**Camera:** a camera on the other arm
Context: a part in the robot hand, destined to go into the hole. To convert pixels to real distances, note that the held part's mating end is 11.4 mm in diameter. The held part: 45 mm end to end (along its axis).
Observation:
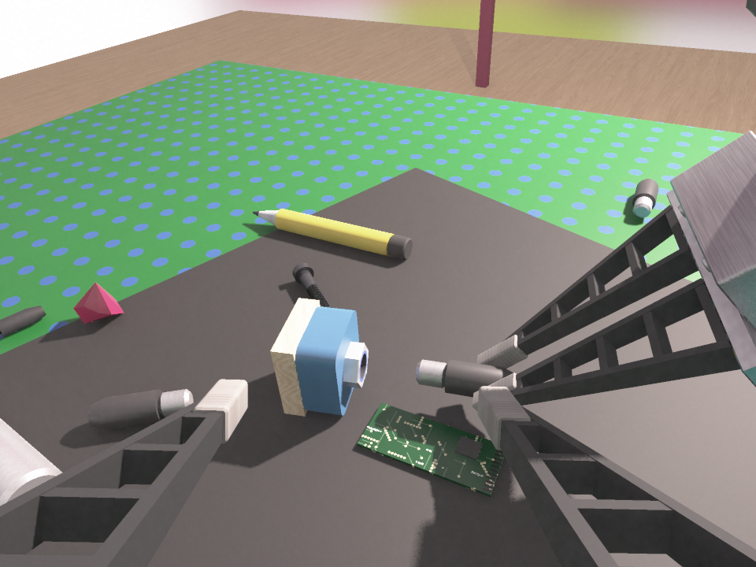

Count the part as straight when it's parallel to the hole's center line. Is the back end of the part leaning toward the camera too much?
Yes

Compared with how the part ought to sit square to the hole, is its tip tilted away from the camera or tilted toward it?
Away from the camera

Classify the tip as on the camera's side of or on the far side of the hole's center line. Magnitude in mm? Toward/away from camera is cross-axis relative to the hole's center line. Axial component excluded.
Can't tell exactly from this view: somewhere between 5.0 mm to the camera's side and 5.0 mm to the far side. A closer look or another angle would help.

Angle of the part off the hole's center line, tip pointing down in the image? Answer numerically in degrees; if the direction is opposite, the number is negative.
-1.4

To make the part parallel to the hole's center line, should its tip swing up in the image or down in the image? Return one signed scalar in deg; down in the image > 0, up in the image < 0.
1.4

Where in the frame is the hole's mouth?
[363, 366]

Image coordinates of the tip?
[417, 371]

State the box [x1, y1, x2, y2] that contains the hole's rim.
[360, 353, 366, 378]

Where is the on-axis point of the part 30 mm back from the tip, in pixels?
[483, 381]

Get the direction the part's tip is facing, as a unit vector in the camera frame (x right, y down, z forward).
[-0.96, -0.11, 0.28]

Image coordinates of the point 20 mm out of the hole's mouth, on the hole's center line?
[405, 371]

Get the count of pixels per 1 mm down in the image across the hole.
2.2

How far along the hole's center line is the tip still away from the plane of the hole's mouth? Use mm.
25.4 mm

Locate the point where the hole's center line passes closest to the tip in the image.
[417, 373]

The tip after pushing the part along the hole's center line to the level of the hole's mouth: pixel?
[363, 364]

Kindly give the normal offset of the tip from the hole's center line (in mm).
0.9 mm
